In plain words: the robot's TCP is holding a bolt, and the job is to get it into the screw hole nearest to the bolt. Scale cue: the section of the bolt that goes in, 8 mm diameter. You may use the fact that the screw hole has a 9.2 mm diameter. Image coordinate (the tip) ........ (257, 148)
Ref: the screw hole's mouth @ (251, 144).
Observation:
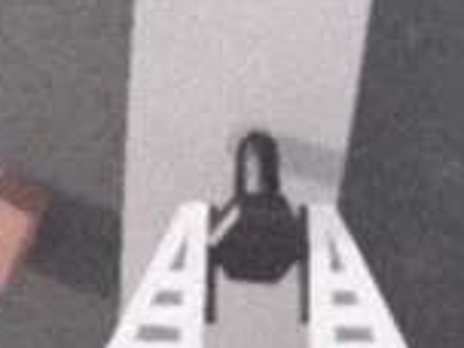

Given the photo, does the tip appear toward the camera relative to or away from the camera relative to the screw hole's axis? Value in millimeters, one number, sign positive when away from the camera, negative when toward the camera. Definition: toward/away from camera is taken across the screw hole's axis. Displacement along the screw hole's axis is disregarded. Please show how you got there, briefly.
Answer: Tip at (257, 148), screw hole at (251, 144)
Gap along the axis ≈ 2.2 mm
Pushed straight in, it lands at (258, 144)
Its miss has a component of 1.2 px toward the camera
Scale that way ≈ 4.85 px/mm
Offset = 1.2 / 4.85 = 0.2 mm
Answer: -0.2
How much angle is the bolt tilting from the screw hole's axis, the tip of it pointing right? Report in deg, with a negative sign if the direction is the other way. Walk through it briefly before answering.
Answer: Tip at (257, 148)
30 mm back along its center line: (256, 224)
If it were straight, that would be at (244, 221)
The difference has a component of 12.6 px right
At about 6.59 px/mm, that's 12.6 / 6.59 = 1.9 mm
Its tail end leans asin(1.9 / 30) = 4° that way, so its tip points left
Answer: -4
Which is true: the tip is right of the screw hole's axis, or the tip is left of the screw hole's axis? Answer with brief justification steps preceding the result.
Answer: Tip at (257, 148), screw hole at (251, 144)
Gap along the axis ≈ 2.2 mm
Pushed straight in, it lands at (258, 144)
Its miss has a component of 6.7 px right
Scale that way ≈ 5.21 px/mm
Offset = 6.7 / 5.21 = 1.3 mm
Answer: right
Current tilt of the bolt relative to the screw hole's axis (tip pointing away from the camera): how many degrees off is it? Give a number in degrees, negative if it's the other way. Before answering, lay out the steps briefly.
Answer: If it were straight, the bolt would be seen about 22° from end-on
It's seen about 22° from end-on
Its tail end leans 22 - 22 = 0°
Answer: 0
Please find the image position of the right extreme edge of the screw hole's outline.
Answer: (274, 148)
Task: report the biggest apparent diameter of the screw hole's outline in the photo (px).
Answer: 48 px
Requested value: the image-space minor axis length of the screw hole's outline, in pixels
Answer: 44 px
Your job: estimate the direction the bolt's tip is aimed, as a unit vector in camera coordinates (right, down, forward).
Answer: [0.02, -0.41, 0.91]
